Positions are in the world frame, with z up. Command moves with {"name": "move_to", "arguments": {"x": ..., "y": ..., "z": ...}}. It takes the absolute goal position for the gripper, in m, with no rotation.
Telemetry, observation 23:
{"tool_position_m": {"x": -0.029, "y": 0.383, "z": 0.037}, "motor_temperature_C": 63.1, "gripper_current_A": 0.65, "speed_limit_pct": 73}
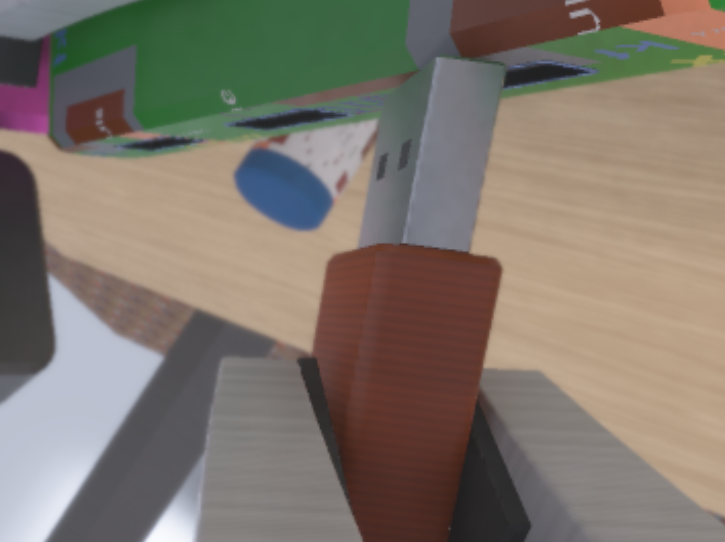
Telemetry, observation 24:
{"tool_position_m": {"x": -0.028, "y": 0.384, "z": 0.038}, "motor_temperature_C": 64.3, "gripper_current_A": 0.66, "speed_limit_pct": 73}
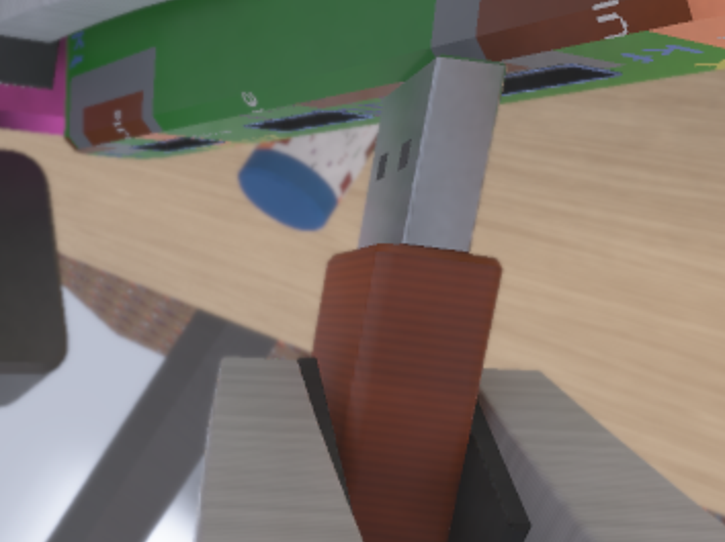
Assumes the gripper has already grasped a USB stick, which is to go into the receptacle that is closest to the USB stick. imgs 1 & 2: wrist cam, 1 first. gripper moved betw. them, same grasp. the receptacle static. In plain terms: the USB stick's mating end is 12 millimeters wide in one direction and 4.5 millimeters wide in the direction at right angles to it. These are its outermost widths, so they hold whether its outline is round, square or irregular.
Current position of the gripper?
{"x": -0.028, "y": 0.384, "z": 0.038}
